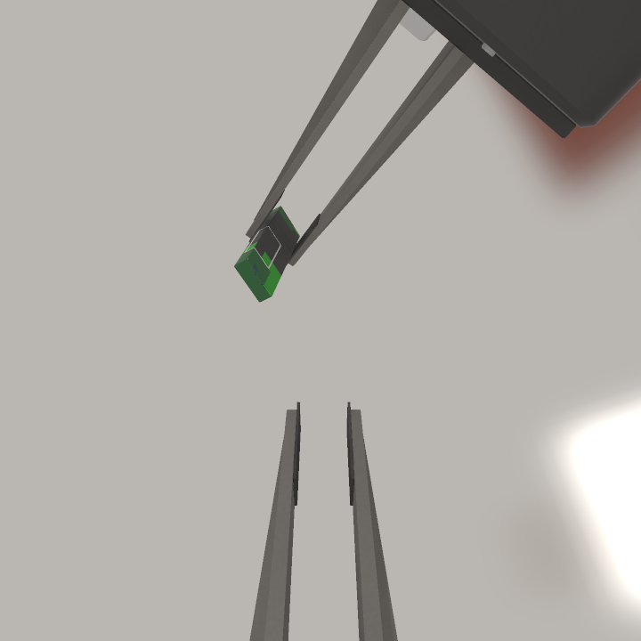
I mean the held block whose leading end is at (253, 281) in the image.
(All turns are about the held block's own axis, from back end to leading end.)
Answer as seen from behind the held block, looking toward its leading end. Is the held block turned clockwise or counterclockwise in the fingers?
Counterclockwise
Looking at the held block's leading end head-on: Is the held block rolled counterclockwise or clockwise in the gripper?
Clockwise
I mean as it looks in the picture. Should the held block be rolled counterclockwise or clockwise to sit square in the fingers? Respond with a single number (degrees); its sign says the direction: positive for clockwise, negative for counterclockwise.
-24
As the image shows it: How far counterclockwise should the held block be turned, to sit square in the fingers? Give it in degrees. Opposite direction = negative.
24
